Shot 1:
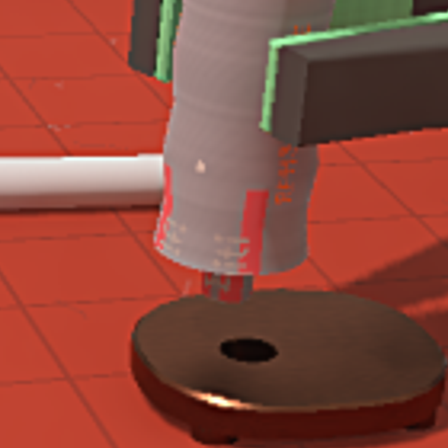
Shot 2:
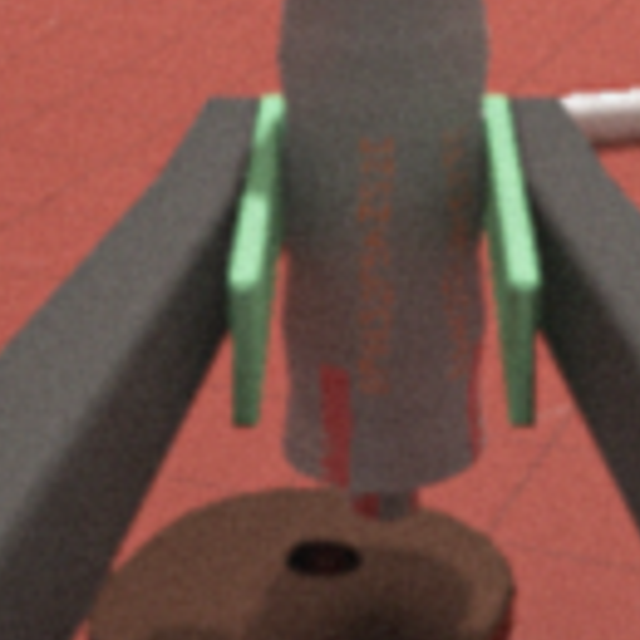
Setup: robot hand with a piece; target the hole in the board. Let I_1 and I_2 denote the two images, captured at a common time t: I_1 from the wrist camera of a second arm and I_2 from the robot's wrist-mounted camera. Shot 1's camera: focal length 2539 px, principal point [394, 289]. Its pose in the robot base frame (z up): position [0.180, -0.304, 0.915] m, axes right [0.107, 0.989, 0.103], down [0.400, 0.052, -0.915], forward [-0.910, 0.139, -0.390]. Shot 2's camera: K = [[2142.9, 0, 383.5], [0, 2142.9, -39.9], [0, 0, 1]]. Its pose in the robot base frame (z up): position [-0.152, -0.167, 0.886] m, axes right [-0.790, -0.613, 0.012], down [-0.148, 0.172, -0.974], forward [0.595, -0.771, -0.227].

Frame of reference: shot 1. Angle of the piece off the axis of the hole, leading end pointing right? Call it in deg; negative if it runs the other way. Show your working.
Leading end at [226, 292]
30 mm back along its center line: [256, 17]
If it were straight, that would be at [249, 17]
The difference has a component of 7.0 px right
At about 10.06 px/mm, that's 7.0 / 10.06 = 0.7 mm
Its rear end leans asin(0.7 / 30) = 1° that way, so its leading end points left
Answer: -1

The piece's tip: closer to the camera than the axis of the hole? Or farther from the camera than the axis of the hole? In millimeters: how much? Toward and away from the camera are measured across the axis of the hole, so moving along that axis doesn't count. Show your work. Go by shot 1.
Shot 1: leading end at [226, 292], hole at [248, 350]
Shot 2: leading end at [383, 504], hole at [322, 557]
Let g be the gap along the axis, d the offset away from shot 1's camera, and s the offset to the right in shot 1
s ≈ -2.8 mm
In shot 1 it looks 5.7 mm out along the axis: 0.91 g + 0.42 d = 5.7
In shot 2 it looks 3.9 mm out along the axis: 0.88 g - 0.33 d - 0.34 s = 3.9
Solving: g = 4.7 mm, d = 3.5 mm
Answer: 3.5 mm farther
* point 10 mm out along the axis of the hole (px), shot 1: [256, 261]
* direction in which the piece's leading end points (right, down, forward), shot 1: [-0.13, 0.92, 0.38]
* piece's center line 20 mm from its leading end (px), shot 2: [383, 254]
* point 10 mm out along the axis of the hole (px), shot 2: [323, 435]
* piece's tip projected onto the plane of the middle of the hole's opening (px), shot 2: [383, 560]
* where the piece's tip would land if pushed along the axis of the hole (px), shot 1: [222, 333]

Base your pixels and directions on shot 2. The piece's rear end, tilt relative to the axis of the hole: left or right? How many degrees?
1° left
